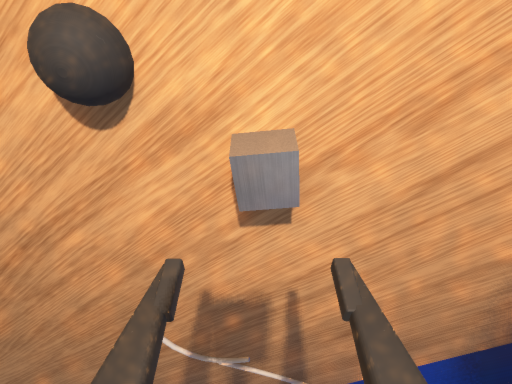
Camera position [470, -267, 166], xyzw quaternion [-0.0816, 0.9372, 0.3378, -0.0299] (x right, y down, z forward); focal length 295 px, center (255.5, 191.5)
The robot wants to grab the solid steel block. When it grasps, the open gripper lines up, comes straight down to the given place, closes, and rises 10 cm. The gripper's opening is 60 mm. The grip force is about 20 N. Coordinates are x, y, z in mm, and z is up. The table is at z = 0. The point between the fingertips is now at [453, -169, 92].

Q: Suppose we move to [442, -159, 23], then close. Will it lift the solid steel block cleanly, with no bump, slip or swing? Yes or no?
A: Yes

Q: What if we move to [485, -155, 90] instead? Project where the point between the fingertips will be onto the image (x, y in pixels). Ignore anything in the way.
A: [177, 272]

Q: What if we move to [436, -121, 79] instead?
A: [271, 301]

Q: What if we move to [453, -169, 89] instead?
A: [257, 258]

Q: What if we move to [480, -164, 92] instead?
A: [190, 263]

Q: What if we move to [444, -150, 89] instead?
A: [269, 285]

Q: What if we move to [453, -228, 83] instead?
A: [291, 122]
